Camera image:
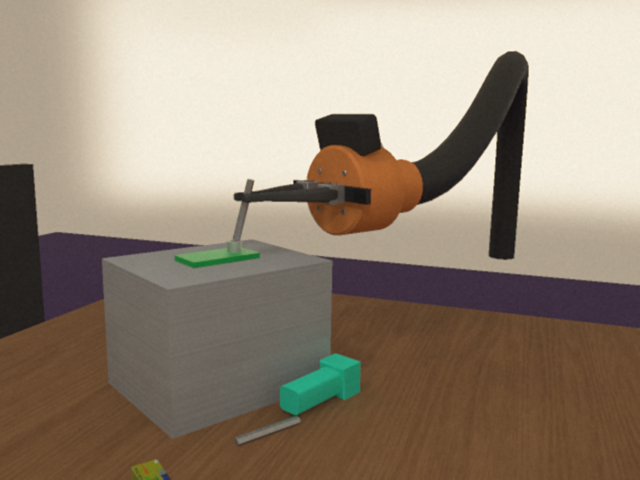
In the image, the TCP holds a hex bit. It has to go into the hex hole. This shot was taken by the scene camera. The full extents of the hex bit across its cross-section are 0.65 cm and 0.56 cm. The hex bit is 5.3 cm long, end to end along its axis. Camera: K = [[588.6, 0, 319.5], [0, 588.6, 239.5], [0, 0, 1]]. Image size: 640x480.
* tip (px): (236, 240)
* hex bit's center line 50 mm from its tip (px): (250, 182)
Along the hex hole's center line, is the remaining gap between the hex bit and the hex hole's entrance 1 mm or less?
yes
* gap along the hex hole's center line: 1 mm
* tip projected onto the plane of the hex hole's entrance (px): (236, 240)
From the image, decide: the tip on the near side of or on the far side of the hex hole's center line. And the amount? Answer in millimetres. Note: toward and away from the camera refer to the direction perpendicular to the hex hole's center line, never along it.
Unclear from this view: probably between 13 mm to the near side and 6 mm to the far side. I'd look again from closer, or from another side.
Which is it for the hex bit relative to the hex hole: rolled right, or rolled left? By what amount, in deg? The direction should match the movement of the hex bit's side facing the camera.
Unclear from this view: somewhere between 32° left and 27° right. A closer look or another angle would help.
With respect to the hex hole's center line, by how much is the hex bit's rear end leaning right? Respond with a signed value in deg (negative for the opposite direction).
+14
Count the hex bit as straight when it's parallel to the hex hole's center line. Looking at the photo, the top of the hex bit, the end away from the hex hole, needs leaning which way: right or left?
left
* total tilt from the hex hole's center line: 15°
